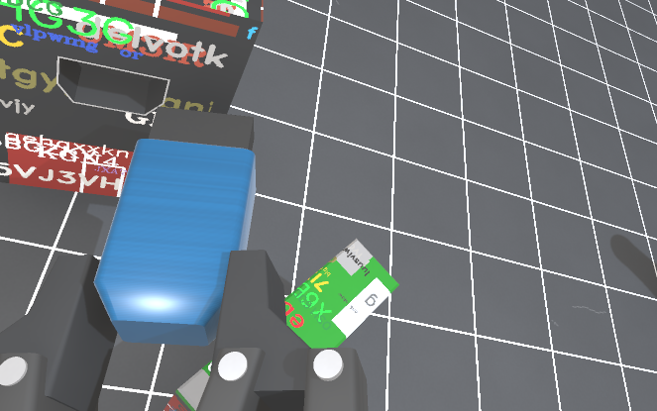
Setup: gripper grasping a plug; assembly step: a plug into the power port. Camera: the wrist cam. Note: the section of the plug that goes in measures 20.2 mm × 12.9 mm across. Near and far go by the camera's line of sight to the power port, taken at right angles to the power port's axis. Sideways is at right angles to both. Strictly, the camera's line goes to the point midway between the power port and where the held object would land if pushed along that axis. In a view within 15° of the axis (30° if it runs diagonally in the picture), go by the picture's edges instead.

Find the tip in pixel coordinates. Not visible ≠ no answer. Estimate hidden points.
[208, 129]

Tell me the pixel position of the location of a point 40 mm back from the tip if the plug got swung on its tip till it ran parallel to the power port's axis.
[196, 295]

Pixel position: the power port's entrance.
[112, 89]

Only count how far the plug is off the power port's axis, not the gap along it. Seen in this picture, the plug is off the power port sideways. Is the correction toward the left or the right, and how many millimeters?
Toward the left, 20.7 mm

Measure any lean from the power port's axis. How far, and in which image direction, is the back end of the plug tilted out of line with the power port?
7° to the left

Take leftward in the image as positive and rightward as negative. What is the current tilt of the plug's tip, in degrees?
-7°

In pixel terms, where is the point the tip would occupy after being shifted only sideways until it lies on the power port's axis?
[107, 115]

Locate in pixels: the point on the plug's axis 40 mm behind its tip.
[171, 294]

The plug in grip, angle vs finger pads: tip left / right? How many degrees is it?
0 degrees

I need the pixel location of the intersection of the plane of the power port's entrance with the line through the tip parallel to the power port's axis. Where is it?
[210, 104]

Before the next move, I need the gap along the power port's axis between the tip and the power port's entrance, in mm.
7.3 mm

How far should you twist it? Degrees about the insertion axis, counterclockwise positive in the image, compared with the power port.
-16

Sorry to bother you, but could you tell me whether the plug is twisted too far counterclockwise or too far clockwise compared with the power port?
Counterclockwise

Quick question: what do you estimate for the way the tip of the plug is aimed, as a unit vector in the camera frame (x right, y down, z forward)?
[-0.01, -0.83, 0.56]

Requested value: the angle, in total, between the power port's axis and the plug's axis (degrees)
7 degrees
